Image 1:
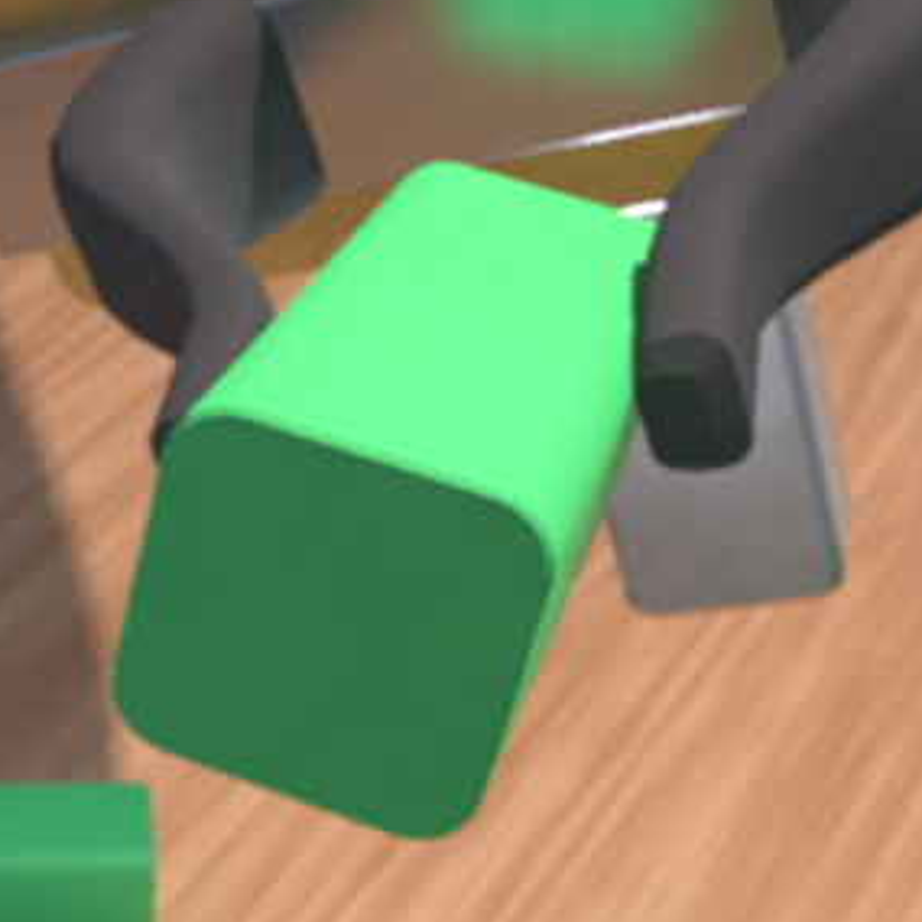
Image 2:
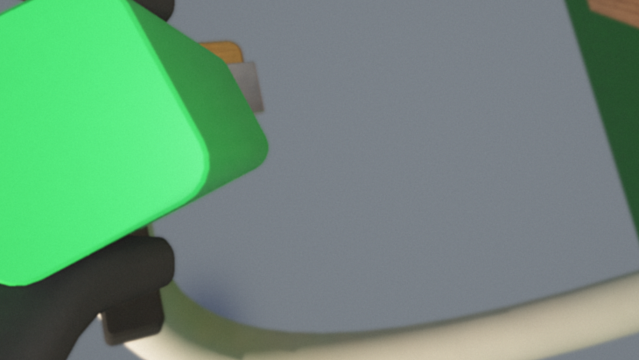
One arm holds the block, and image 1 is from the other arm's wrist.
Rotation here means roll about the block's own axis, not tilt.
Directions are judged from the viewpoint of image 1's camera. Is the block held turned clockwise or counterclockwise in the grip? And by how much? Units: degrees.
clockwise, 28°

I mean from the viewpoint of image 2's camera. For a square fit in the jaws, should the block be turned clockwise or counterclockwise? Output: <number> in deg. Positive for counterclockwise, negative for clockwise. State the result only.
-28

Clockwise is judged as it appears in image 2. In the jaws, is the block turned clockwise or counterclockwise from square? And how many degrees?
counterclockwise, 28°

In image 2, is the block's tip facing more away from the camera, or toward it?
away

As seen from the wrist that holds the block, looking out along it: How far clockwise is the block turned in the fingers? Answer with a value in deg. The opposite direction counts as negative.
-28
